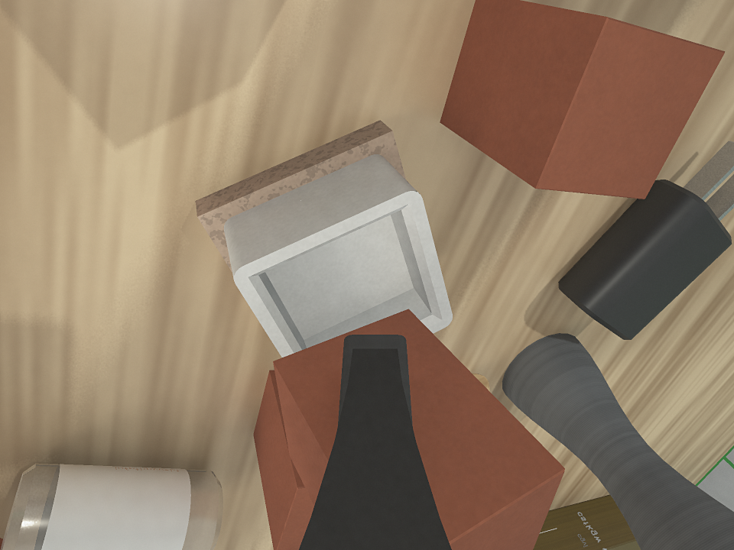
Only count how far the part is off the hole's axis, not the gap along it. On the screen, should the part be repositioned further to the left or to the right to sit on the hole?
It should be repositioned further to the right.

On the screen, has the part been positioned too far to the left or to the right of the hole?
It has been positioned too far to the left.

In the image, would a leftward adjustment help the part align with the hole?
No

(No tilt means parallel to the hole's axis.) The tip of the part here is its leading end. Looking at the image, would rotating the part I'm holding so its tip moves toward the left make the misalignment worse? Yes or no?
Yes

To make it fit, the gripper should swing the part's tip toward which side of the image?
Right

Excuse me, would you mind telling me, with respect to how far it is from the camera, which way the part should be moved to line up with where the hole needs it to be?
Nearer the camera

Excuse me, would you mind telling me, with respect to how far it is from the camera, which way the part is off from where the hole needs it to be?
Too far from the camera

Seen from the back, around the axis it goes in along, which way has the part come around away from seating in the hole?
Clockwise

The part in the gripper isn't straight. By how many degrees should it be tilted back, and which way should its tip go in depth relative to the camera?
4°, tip away from the camera

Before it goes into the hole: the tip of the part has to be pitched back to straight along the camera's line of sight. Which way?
Away from the lens

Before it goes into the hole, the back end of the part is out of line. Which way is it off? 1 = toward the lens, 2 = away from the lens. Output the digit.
2
